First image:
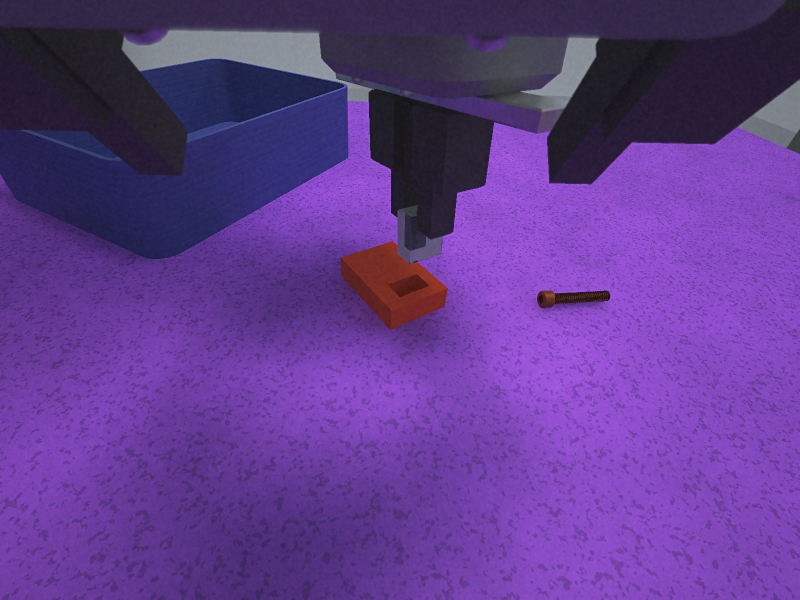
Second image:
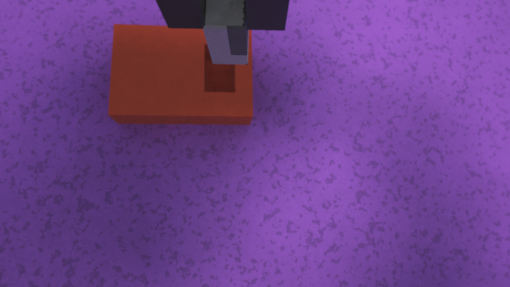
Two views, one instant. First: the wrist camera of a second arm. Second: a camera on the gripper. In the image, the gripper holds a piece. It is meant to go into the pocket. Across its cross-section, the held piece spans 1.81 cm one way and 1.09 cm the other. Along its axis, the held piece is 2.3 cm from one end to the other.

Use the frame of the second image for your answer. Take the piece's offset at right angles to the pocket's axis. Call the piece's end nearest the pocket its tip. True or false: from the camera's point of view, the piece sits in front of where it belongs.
False

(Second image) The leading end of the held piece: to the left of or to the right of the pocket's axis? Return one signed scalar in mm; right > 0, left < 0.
3.6
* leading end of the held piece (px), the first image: x=419, y=255
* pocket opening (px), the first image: x=408, y=285
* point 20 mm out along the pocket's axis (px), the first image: x=411, y=252
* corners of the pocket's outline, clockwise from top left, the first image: x=387, y=284, x=416, y=273, x=429, y=285, x=399, y=297
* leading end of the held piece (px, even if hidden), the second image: x=231, y=38
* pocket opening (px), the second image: x=219, y=68
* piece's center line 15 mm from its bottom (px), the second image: x=228, y=12
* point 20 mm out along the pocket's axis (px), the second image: x=220, y=43
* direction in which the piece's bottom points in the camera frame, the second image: [0.00, 0.19, 0.98]
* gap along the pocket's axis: 20.2 mm
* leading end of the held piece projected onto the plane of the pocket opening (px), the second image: x=229, y=64
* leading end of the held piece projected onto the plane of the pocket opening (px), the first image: x=415, y=287
